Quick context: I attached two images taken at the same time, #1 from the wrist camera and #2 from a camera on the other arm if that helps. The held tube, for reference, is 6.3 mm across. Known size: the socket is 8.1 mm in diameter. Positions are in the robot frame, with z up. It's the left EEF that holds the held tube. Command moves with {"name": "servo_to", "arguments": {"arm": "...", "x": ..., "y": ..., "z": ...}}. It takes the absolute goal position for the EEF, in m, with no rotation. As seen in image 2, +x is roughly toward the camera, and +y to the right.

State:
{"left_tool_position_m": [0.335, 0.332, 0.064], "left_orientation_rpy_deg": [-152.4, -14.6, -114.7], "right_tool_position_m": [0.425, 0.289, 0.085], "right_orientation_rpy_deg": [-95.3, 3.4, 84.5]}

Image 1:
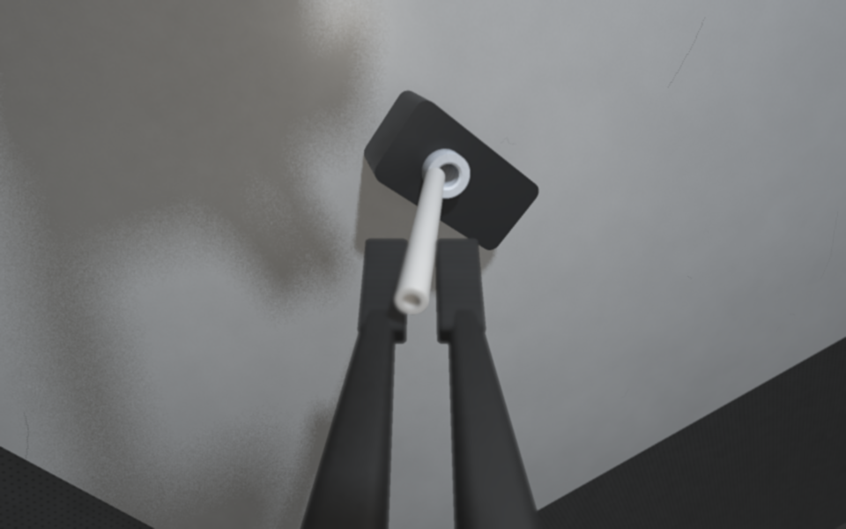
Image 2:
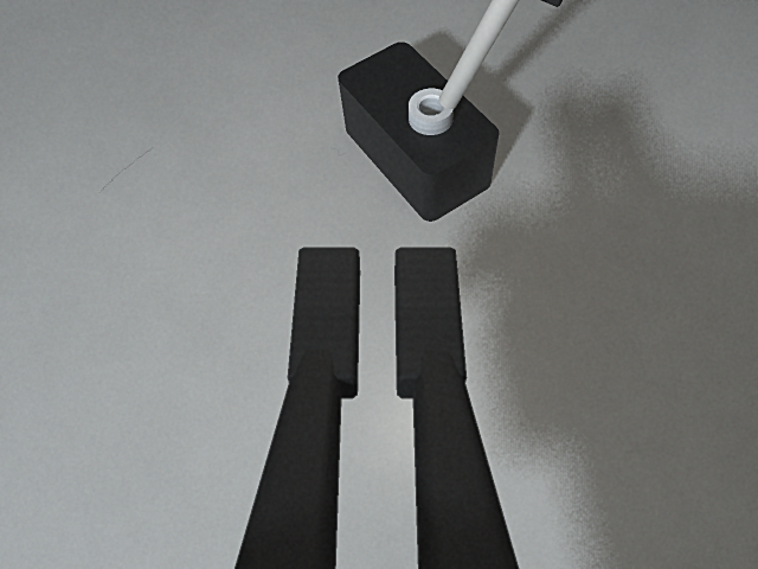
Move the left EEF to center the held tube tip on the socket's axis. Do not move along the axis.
{"name": "servo_to", "arguments": {"arm": "left", "x": 0.331, "y": 0.327, "z": 0.064}}
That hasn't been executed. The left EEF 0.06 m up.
{"name": "servo_to", "arguments": {"arm": "left", "x": 0.335, "y": 0.332, "z": 0.124}}
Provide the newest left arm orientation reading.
[-152.4, -14.6, -114.7]
